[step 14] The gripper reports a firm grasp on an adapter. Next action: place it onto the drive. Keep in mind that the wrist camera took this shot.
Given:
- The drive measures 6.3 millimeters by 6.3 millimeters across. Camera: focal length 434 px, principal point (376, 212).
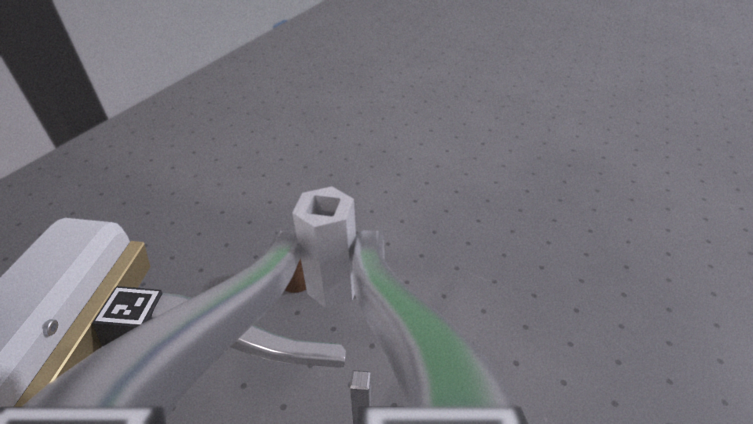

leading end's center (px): (333, 287)
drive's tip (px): (360, 378)
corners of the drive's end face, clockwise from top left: (353, 370), (368, 372), (367, 387), (351, 385)
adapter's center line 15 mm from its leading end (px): (328, 250)
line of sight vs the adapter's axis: 39 degrees
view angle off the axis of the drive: 27 degrees
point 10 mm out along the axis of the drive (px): (359, 363)
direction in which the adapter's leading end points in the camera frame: [0.01, 0.75, 0.66]
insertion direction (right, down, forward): [0.00, 0.74, 0.68]
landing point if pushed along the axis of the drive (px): (341, 363)
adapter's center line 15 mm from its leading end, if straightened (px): (329, 251)

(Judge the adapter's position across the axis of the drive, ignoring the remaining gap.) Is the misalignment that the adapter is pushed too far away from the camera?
Yes

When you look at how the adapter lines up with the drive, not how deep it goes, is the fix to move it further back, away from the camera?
No

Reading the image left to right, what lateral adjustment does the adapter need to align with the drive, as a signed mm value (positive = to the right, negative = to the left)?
+5.8 mm

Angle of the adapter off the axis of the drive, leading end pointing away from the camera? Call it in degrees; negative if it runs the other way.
-1

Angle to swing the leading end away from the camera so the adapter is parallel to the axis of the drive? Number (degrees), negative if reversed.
1

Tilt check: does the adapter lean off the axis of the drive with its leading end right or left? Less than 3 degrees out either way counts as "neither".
neither

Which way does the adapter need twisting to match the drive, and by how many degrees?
Counterclockwise, 6°
